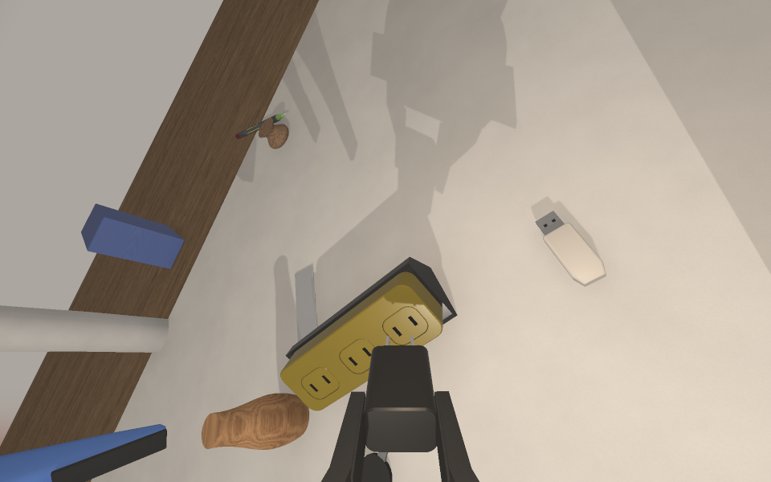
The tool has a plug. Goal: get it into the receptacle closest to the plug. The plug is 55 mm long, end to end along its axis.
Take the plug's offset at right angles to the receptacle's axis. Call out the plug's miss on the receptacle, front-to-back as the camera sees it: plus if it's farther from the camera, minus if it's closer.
-6.5 mm
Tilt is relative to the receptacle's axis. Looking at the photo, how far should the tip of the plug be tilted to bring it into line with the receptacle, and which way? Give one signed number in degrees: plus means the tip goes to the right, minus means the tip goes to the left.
7°
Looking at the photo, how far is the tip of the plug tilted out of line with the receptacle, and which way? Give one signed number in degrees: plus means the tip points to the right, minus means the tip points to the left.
-7°
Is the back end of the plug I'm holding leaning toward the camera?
Yes.
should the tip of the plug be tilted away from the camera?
no
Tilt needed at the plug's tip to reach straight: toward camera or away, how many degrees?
Toward, 2°
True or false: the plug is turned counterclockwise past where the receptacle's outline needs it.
False
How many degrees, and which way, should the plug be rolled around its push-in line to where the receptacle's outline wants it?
39° counterclockwise.
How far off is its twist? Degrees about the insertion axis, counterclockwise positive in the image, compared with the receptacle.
-39
